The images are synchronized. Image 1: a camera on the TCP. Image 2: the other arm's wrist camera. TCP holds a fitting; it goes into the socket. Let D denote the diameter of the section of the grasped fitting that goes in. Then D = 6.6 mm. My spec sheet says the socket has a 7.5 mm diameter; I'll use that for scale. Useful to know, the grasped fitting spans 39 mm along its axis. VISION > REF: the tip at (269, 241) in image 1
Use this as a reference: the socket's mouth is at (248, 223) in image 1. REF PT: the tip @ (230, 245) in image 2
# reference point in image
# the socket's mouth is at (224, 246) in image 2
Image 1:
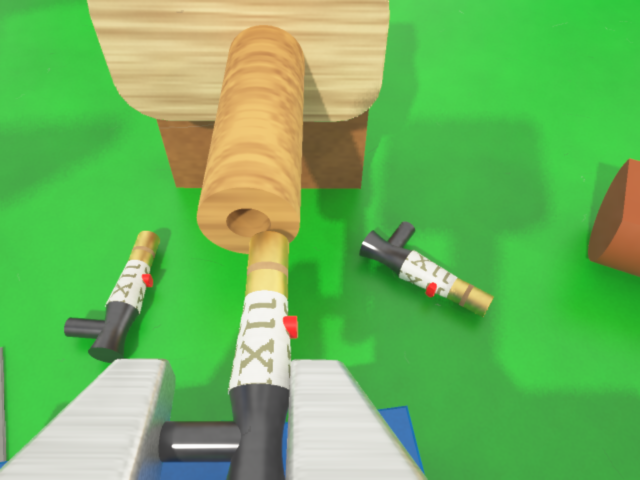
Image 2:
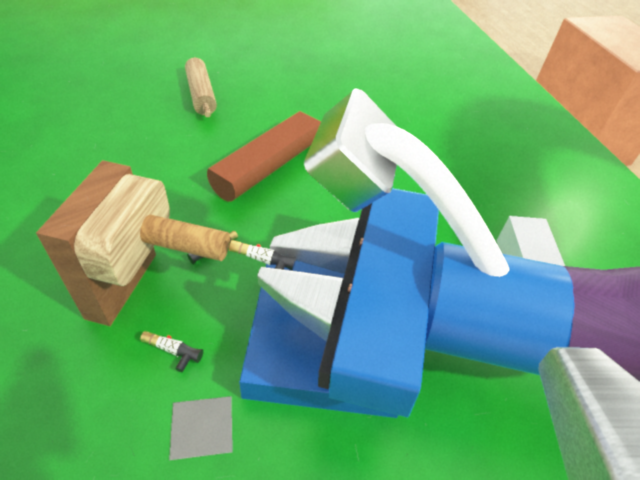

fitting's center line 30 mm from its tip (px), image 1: (259, 424)
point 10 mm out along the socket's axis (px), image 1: (243, 271)
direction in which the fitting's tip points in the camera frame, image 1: [-0.01, -0.83, 0.55]
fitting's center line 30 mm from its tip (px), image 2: (278, 259)
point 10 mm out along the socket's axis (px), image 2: (240, 250)
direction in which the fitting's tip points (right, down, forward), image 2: [-0.96, -0.28, 0.03]
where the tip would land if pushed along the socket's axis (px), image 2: (226, 244)
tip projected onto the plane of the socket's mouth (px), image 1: (270, 230)
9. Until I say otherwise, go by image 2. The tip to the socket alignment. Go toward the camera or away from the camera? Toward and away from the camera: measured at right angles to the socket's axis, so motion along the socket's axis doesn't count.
toward
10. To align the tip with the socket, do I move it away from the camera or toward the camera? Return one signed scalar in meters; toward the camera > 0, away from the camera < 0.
+0.0037
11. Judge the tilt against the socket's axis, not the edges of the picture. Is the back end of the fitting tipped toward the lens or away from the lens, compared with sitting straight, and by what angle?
Away from the lens, 4.3°
